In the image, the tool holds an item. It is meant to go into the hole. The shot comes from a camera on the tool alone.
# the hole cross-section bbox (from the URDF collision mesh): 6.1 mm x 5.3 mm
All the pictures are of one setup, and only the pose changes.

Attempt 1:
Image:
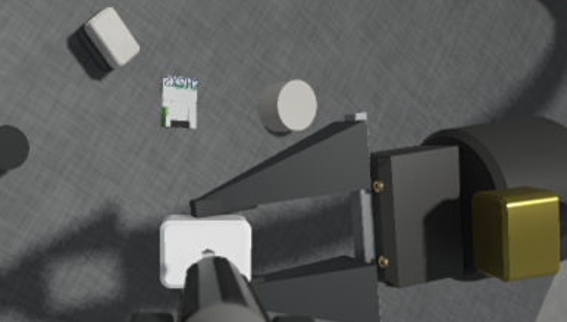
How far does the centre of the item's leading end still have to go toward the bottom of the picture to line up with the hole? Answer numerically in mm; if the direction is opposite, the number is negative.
3.3
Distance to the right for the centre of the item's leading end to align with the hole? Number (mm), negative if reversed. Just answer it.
0.1
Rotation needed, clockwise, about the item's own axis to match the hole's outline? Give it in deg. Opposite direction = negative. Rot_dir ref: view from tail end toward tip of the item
-20
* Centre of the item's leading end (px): (209, 259)
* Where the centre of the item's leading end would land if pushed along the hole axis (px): (207, 247)
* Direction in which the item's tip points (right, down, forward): [0.05, -0.08, 1.00]

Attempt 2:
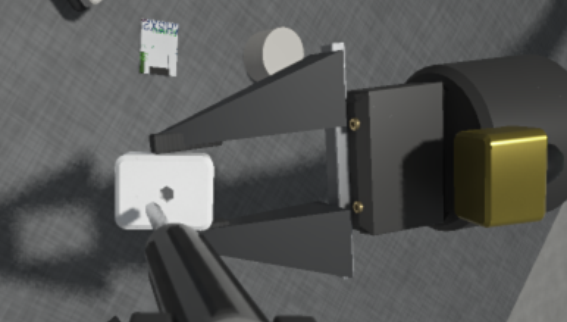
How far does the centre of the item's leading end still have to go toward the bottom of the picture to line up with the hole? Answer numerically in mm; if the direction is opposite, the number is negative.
-3.7
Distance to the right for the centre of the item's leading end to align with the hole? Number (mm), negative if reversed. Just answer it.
4.5
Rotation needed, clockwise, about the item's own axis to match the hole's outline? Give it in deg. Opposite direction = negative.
0
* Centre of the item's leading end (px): (152, 209)
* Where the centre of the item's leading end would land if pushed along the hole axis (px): (154, 204)
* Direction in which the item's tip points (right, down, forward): [-0.12, -0.24, 0.96]
